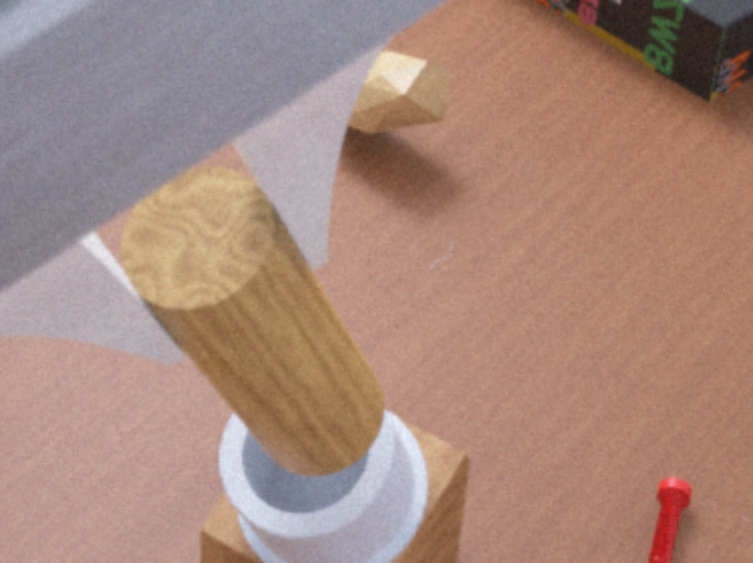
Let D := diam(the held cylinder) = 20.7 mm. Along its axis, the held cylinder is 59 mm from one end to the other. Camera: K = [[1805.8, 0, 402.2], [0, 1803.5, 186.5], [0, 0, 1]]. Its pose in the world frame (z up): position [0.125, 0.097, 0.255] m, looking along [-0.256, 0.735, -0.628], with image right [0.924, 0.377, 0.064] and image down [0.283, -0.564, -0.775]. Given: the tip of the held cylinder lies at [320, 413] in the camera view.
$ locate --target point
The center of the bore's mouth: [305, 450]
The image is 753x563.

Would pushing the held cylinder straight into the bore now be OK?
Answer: No. Swing the held cylinder's rear end 2.7° right, pivoting on its tip. Move the held cylinder 4 mm left and 3 mm down in the image. Then push it straight in.
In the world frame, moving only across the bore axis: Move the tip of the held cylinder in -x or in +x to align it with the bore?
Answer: -x
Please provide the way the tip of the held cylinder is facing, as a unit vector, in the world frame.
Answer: [0.14, 0.43, -0.89]
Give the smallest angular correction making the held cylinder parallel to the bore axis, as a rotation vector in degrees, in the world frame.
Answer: [0, 3, 1]
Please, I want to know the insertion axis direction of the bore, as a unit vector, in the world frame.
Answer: [0.09, 0.43, -0.90]
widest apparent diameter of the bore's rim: 133 px
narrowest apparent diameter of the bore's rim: 119 px
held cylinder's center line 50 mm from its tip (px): [218, 268]
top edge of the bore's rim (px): [307, 389]
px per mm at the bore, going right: 6.1
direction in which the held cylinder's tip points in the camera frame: [0.23, 0.49, 0.84]
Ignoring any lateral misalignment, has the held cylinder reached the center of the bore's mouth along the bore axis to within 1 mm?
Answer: no
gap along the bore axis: 9 mm
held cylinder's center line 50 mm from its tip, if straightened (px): [235, 275]
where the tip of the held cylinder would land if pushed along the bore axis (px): [332, 433]
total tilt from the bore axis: 3.0°
